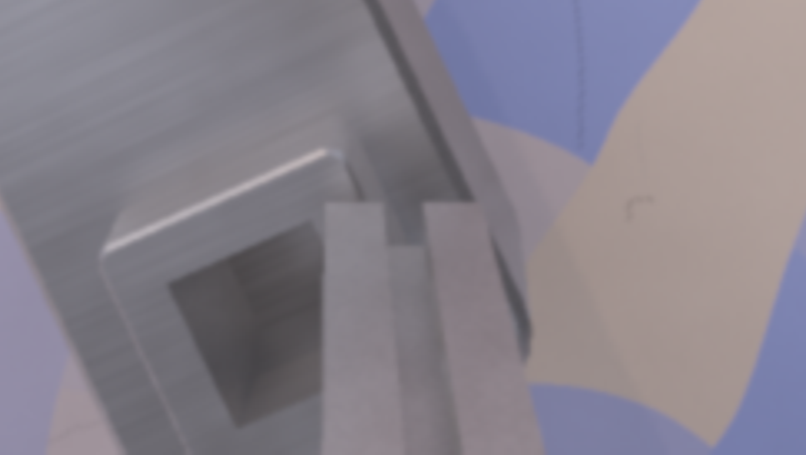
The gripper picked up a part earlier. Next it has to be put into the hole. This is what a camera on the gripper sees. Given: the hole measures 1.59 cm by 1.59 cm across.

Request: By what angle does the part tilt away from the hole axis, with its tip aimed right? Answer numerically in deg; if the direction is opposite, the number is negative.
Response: -3.8

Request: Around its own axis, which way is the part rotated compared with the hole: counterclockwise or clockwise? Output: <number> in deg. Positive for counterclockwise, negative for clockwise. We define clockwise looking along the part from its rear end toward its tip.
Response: -25.6

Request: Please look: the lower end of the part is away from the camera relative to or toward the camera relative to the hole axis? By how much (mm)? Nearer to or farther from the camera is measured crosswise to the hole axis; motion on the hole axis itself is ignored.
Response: 7.1 mm toward

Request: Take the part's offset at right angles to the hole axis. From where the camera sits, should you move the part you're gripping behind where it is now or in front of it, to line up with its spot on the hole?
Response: Behind

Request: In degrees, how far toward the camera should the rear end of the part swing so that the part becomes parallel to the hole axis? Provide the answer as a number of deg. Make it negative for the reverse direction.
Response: -2.8

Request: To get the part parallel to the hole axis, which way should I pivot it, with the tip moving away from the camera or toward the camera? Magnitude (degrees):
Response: 2.8° toward

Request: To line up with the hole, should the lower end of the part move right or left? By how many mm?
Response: 11.8 mm left
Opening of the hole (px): x=273, y=324
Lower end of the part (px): x=403, y=279
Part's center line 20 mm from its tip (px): x=414, y=381
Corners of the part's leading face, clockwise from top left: x=324, y=201, x=480, y=201, x=481, y=358, x=325, y=357
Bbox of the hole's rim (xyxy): [166, 219, 382, 429]
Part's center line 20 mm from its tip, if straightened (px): x=396, y=390
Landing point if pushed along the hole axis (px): x=403, y=275
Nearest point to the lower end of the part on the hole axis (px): x=272, y=329
